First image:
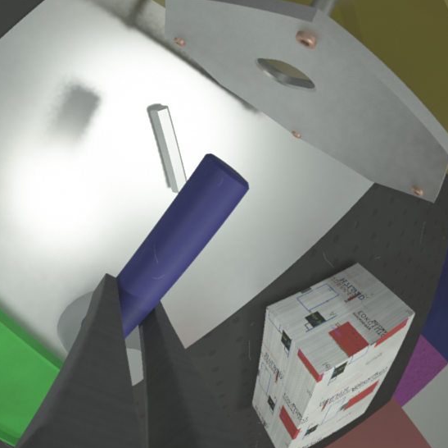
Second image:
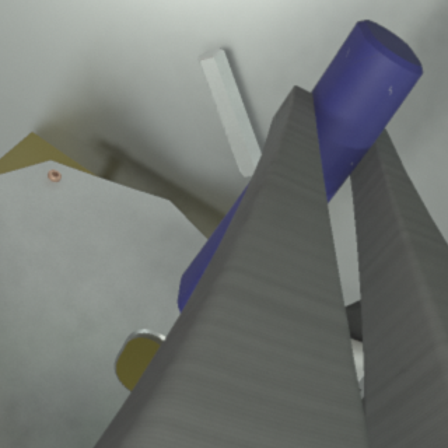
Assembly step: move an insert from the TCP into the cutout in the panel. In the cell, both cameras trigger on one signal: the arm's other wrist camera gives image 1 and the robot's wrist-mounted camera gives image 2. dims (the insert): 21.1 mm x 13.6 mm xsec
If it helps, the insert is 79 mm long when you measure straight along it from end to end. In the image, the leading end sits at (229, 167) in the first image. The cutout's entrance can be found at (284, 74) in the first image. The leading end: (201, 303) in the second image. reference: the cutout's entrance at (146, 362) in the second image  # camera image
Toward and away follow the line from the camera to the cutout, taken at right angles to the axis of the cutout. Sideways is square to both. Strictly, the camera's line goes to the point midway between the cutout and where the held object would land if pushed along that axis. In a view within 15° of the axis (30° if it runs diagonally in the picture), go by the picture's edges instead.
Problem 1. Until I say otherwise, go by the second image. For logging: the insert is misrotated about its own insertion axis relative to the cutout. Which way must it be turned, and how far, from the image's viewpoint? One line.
clockwise 11 degrees

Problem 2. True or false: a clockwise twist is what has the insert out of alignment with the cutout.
False

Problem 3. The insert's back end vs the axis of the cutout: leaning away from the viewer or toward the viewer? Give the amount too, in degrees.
Away, 6°

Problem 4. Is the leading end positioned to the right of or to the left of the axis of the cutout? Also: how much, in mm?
Right, 0.9 mm
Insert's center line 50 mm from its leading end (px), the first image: (137, 288)
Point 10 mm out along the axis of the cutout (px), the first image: (269, 102)
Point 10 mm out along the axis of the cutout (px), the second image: (160, 345)
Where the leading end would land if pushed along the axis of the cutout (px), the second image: (149, 363)
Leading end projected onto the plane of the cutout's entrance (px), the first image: (282, 73)

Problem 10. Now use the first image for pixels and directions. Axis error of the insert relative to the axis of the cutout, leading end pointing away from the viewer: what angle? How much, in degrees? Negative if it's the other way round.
-4

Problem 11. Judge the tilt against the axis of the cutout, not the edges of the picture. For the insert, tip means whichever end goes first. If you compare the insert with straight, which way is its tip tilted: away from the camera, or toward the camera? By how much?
Toward the camera, 4 degrees
